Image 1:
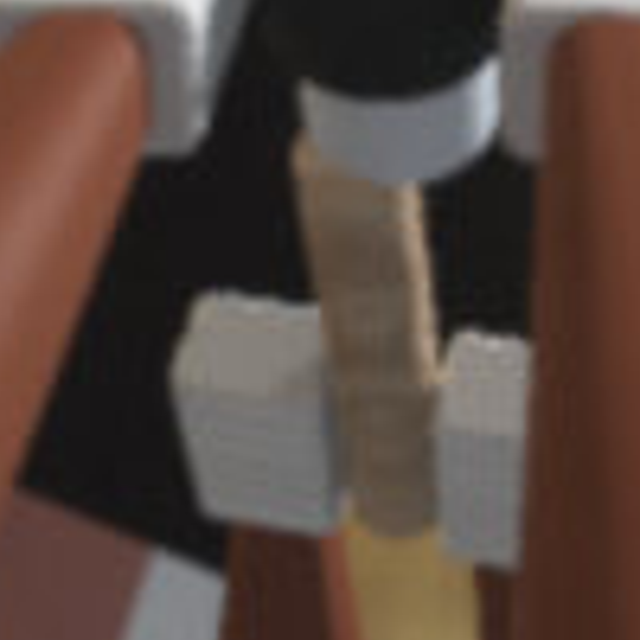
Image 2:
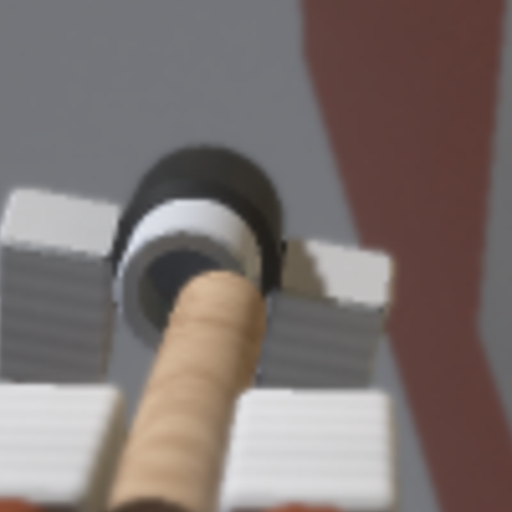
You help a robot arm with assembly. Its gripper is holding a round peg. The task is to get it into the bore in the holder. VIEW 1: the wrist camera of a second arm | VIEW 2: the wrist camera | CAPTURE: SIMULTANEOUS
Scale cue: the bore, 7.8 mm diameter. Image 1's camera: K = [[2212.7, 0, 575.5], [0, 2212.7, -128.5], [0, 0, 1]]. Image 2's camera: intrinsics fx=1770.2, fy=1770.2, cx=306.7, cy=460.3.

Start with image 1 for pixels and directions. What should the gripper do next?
Tilt the round peg's back end 4° away from the viewer, pivoting on its tip. Shift the round peg 0.32 cm to the right and 0.12 cm toward the viewer. Then guide it straight in.
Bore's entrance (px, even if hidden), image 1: (401, 110)
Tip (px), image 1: (352, 153)
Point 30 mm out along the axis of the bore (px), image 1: (426, 375)
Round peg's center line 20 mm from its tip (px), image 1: (380, 344)
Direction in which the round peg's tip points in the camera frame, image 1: [-0.02, -0.74, -0.67]
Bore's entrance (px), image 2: (184, 294)
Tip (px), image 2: (221, 315)
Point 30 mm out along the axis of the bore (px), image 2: (143, 430)
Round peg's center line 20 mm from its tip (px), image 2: (190, 420)
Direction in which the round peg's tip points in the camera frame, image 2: [0.06, -0.44, 0.89]
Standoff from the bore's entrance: 0.52 cm
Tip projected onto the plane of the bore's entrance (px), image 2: (226, 295)
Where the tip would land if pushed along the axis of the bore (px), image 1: (346, 101)
